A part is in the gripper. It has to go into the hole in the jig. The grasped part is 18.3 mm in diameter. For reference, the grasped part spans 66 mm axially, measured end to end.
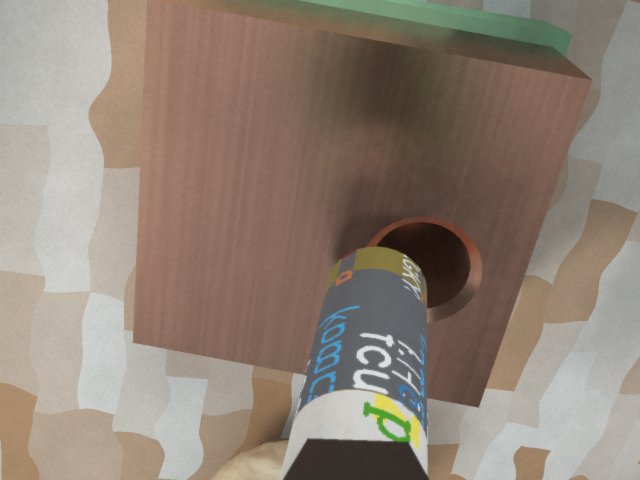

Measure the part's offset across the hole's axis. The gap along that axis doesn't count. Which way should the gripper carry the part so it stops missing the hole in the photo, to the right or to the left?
It should carry it to the right.
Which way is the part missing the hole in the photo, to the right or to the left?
It's missing it to the left.
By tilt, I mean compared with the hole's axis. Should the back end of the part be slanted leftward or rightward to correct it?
It should be slanted rightward.
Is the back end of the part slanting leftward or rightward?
It slants leftward.
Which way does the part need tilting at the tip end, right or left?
Left
